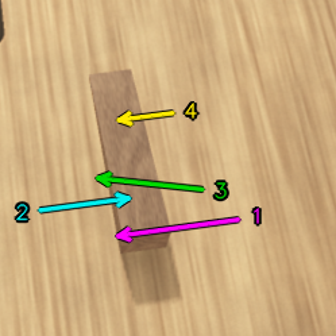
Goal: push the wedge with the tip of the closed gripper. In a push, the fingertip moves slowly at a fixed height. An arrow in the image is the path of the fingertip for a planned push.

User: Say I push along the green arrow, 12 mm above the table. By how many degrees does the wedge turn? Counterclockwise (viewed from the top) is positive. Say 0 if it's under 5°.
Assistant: -26
